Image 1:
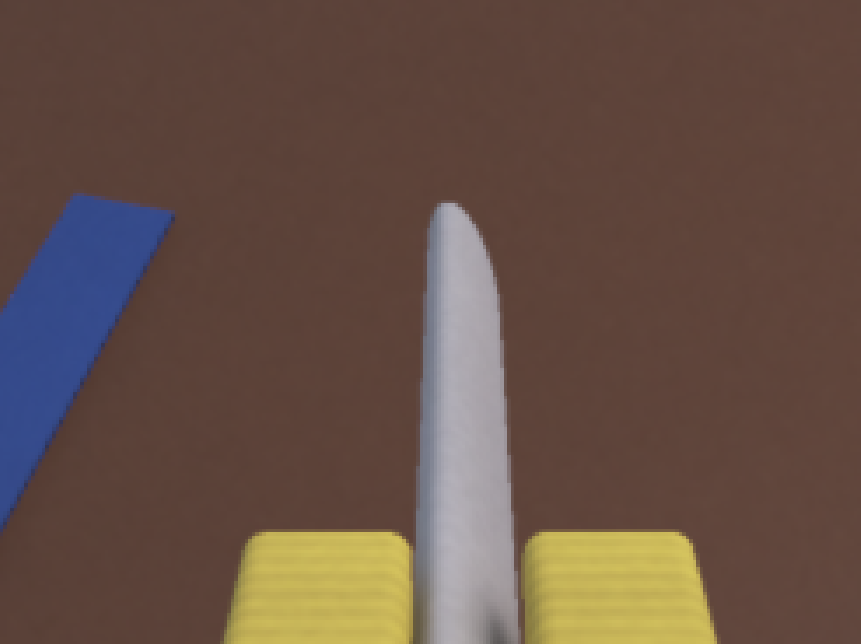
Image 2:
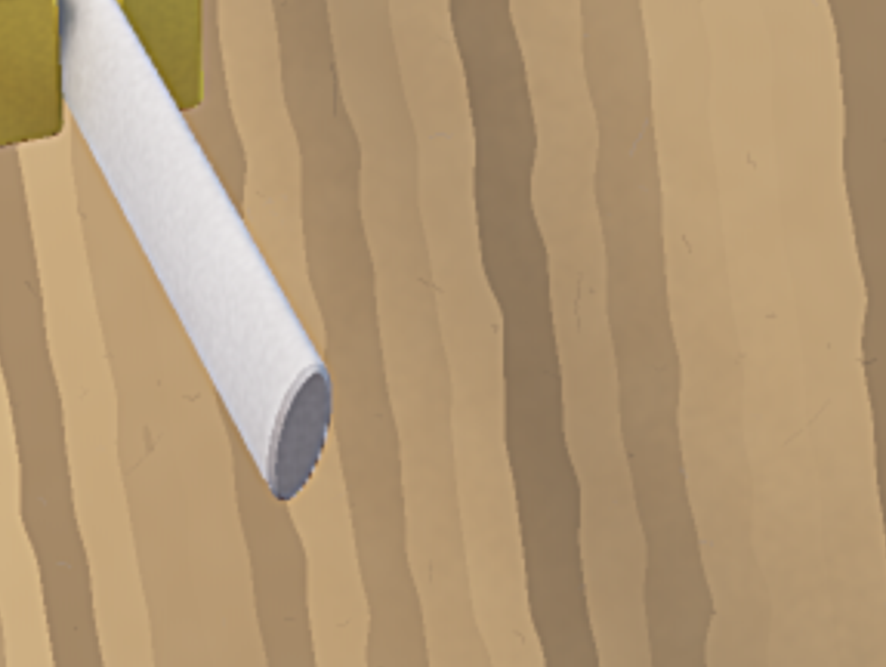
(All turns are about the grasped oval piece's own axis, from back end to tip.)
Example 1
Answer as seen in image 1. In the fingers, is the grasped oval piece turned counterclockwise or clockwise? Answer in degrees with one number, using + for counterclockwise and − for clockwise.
+12
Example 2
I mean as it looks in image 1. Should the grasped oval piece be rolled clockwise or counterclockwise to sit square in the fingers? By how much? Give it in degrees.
12° clockwise
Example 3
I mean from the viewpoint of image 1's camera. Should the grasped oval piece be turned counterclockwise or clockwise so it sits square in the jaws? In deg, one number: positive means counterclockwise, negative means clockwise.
-12
